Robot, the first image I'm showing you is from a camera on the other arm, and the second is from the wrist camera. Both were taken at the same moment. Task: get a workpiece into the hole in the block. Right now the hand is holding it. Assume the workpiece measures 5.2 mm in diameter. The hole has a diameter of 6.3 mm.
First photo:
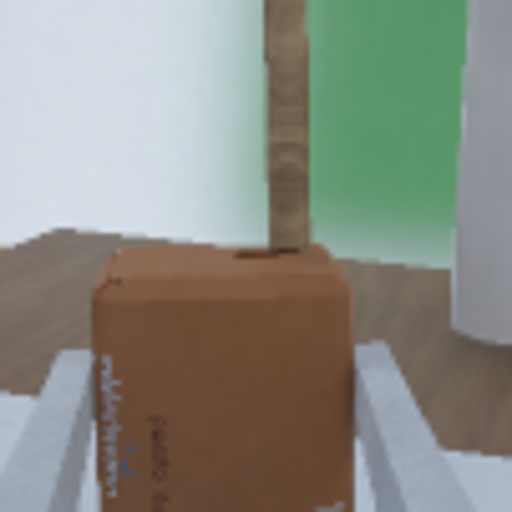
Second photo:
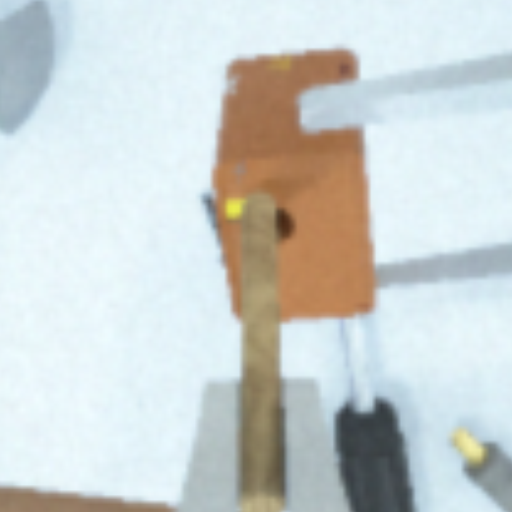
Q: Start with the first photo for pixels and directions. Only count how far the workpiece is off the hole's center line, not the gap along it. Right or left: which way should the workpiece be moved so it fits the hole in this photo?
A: left
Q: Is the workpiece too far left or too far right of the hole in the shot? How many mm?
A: Right, 4 mm
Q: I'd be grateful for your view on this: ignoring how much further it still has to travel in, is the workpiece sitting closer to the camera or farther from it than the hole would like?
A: farther
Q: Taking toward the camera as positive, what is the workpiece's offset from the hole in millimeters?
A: -2 mm
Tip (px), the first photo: (289, 249)
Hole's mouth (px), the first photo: (258, 254)
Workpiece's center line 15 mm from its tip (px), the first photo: (287, 129)
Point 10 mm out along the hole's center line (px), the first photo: (257, 173)
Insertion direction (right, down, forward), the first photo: [0.02, 0.98, 0.18]
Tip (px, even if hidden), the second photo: (258, 204)
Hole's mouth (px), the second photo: (274, 225)
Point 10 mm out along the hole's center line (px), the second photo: (272, 260)
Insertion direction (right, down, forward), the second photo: [0.04, -0.56, 0.83]
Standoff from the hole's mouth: 0 mm
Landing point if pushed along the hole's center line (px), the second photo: (258, 204)
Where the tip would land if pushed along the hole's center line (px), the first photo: (289, 251)
